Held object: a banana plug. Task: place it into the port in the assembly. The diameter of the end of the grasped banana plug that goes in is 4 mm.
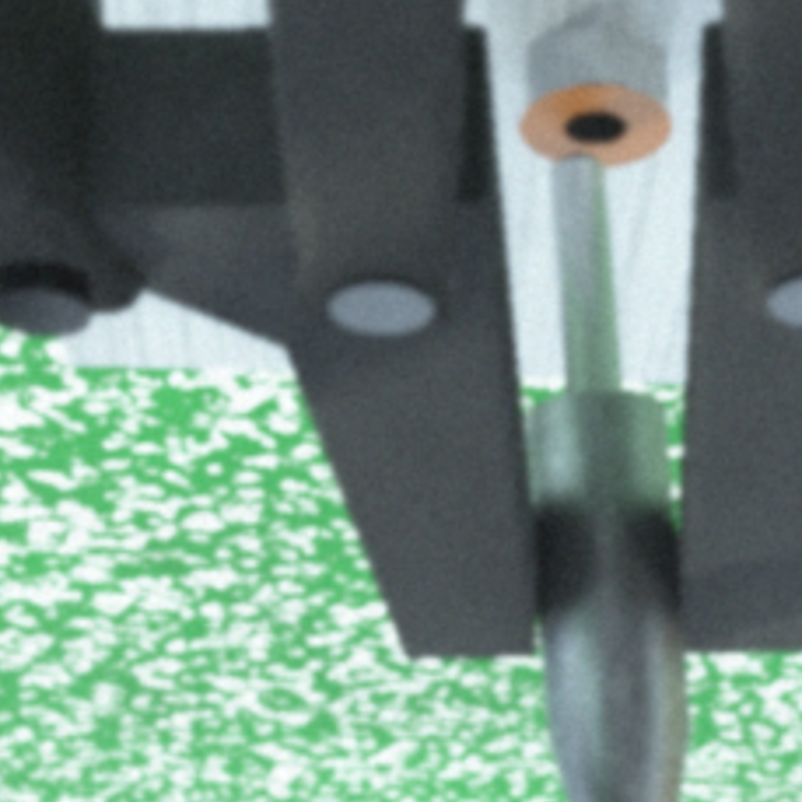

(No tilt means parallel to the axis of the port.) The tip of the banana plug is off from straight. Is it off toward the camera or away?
toward
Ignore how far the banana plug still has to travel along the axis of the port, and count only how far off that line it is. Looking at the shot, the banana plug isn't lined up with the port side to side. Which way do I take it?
Right
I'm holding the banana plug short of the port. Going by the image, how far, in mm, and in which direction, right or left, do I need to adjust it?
1.4 mm, right
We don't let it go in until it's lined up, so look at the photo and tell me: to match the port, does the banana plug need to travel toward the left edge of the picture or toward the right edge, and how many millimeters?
Toward the right edge, 1.4 mm
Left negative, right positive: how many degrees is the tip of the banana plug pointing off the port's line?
-3°
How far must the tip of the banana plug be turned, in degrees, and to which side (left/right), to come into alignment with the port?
3 degrees, right
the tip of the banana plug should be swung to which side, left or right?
right
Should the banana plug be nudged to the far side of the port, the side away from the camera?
No
